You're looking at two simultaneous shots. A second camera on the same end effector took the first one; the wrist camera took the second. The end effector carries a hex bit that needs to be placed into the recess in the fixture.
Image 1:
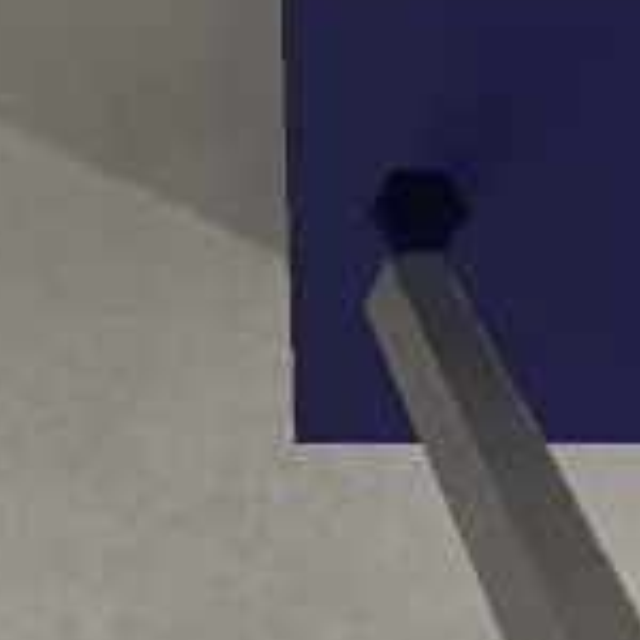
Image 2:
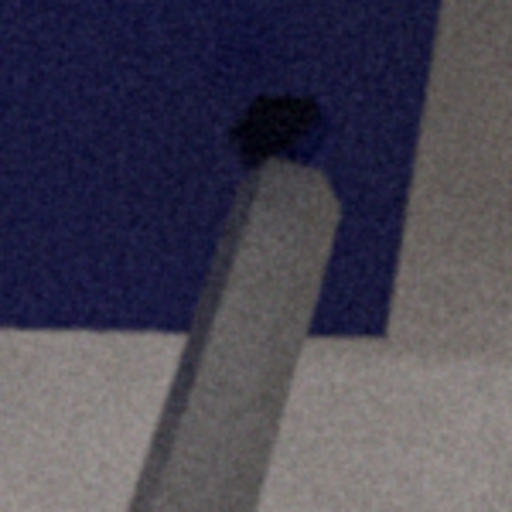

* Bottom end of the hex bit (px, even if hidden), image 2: (291, 193)
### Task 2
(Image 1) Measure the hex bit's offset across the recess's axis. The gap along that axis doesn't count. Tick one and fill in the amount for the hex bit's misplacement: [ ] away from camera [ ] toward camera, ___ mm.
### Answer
Away from camera, 1.3 mm
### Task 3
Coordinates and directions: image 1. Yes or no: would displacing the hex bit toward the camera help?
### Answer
Yes
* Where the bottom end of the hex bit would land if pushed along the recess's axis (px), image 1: (428, 233)
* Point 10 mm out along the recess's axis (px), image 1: (398, 282)
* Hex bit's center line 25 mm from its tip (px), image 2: (206, 463)
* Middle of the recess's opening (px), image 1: (418, 215)
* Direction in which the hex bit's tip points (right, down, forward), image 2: [0.34, -0.53, 0.78]
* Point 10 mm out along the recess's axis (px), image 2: (302, 220)
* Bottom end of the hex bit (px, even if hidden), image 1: (412, 295)
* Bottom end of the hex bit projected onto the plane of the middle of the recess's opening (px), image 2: (273, 120)
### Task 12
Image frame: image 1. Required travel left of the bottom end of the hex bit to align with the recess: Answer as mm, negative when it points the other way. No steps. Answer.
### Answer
+1.2
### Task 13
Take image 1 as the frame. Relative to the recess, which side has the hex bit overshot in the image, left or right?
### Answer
Right
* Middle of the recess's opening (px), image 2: (282, 138)
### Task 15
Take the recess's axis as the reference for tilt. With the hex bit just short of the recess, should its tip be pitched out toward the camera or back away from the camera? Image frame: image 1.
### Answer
Out toward the camera
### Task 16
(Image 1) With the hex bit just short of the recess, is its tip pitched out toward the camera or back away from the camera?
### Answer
Back away from the camera
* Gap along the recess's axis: 9.0 mm
